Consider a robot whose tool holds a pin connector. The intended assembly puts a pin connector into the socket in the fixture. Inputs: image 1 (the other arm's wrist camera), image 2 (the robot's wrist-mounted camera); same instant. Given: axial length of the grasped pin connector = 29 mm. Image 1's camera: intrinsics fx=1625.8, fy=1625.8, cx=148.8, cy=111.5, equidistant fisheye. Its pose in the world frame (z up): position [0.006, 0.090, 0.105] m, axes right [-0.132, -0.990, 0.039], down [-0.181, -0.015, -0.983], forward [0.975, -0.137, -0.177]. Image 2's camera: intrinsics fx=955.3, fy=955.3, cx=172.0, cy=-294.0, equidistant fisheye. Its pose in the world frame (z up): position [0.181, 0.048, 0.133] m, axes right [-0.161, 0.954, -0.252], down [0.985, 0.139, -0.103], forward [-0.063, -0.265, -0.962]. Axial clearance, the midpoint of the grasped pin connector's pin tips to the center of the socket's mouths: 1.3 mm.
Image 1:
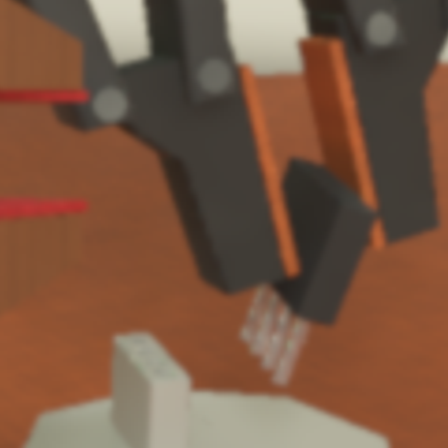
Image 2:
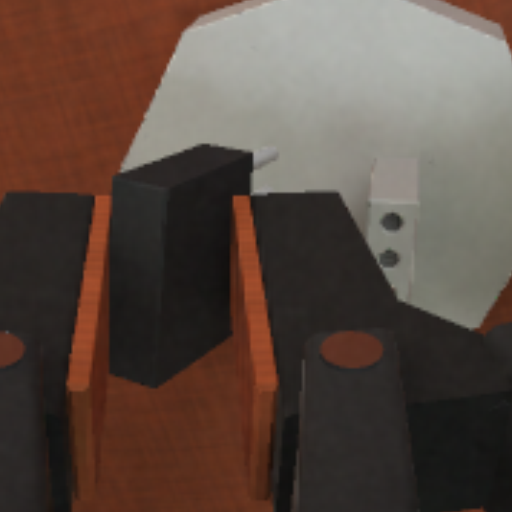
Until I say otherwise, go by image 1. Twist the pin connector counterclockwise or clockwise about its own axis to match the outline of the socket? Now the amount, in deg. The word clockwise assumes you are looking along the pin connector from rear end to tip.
0 degrees
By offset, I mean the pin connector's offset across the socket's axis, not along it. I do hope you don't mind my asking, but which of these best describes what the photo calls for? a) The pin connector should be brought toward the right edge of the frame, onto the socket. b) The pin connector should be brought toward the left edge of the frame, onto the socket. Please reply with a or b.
b
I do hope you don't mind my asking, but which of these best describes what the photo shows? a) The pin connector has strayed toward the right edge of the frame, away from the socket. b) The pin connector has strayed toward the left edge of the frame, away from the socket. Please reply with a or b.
a
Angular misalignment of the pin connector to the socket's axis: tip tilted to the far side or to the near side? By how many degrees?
far side, 1 degree
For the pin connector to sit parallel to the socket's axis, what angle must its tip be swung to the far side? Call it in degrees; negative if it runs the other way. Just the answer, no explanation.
-1
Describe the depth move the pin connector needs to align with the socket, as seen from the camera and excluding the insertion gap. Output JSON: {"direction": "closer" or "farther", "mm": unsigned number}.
{"direction": "farther", "mm": 3}
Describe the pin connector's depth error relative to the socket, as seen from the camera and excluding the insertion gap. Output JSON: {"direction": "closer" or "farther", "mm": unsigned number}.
{"direction": "closer", "mm": 3}
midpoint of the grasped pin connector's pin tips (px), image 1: (262, 359)
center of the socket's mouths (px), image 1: (150, 355)
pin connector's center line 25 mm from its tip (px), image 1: (323, 208)
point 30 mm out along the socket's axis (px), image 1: (159, 162)
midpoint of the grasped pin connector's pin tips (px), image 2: (266, 213)
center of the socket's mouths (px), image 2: (387, 278)
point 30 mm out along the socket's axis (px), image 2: (370, 418)
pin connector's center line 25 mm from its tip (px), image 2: (154, 274)
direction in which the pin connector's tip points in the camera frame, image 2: [0.51, 0.21, 0.83]
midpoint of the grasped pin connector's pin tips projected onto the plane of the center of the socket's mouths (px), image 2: (268, 209)
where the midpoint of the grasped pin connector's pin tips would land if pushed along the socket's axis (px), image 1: (262, 368)
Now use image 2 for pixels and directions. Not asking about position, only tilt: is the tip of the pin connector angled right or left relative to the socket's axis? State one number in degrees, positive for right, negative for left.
17
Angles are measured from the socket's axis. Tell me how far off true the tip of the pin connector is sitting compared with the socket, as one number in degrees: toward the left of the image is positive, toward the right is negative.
-17°
